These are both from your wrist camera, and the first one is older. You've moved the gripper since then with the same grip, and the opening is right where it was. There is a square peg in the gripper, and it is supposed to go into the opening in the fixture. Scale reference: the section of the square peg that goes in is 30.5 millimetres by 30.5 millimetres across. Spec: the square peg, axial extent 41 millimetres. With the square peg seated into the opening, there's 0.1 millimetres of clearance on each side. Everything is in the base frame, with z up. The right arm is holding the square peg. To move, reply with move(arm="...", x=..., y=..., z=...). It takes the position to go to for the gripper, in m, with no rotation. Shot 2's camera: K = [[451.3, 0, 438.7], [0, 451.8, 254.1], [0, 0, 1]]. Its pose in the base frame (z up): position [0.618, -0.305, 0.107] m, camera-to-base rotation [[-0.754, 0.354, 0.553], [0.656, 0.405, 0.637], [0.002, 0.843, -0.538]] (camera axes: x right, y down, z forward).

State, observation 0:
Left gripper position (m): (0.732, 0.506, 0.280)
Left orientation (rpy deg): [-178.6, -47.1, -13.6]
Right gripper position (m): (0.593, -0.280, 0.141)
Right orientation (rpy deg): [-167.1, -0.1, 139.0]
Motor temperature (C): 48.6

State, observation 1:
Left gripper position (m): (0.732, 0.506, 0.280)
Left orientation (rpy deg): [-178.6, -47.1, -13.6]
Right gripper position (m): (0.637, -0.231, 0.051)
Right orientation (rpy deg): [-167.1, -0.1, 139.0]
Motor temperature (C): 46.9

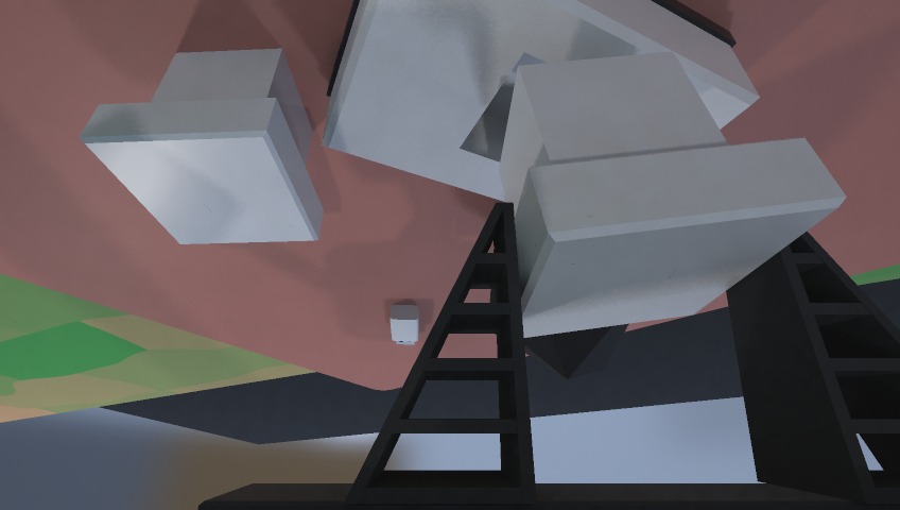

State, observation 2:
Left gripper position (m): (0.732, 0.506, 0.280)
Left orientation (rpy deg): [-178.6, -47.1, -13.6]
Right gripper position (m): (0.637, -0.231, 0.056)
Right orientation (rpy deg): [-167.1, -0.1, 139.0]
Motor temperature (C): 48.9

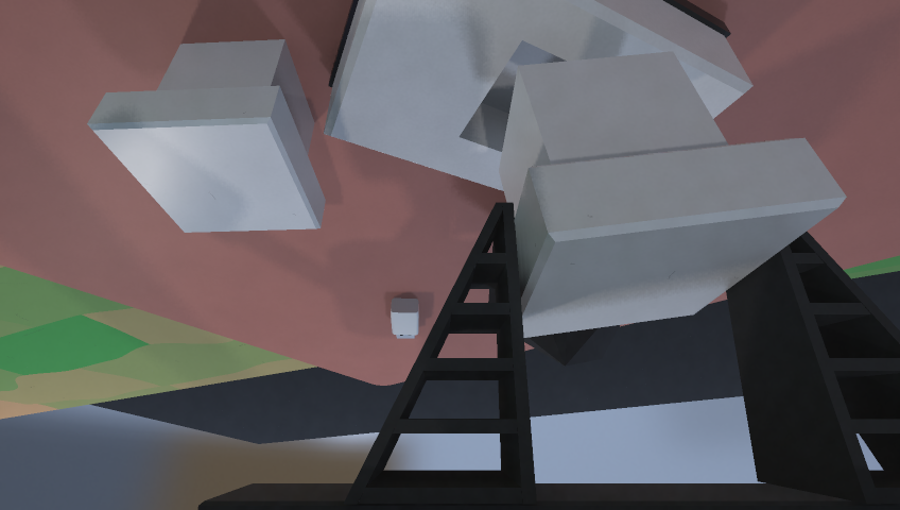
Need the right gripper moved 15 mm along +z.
move(arm="right", x=0.637, y=-0.231, z=0.071)
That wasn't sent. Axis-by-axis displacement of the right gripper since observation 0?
(0.044, 0.049, -0.085)
